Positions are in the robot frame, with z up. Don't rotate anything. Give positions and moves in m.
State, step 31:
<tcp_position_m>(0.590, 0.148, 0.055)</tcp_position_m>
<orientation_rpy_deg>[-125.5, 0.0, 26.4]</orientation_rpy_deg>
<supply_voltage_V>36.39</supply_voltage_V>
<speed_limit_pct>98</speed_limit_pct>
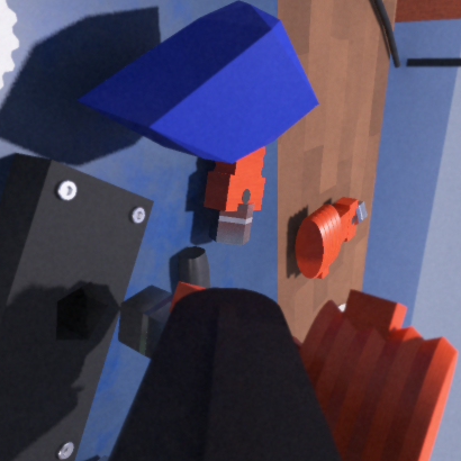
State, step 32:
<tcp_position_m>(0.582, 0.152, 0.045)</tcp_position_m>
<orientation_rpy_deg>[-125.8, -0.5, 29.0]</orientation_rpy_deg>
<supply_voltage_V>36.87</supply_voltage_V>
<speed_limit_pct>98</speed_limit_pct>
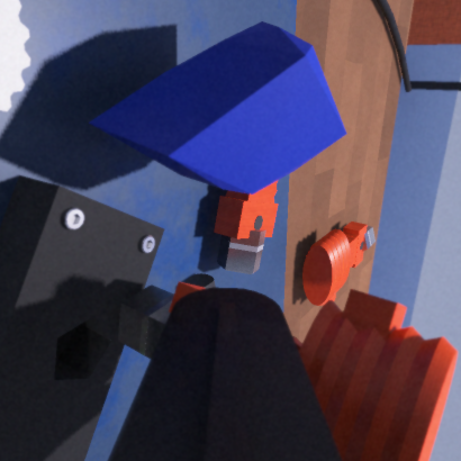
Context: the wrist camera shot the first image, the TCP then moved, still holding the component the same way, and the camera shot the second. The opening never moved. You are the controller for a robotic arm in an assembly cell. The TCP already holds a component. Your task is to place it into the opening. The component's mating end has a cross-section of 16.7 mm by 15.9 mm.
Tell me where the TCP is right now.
(0.582, 0.152, 0.045)
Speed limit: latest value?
98%
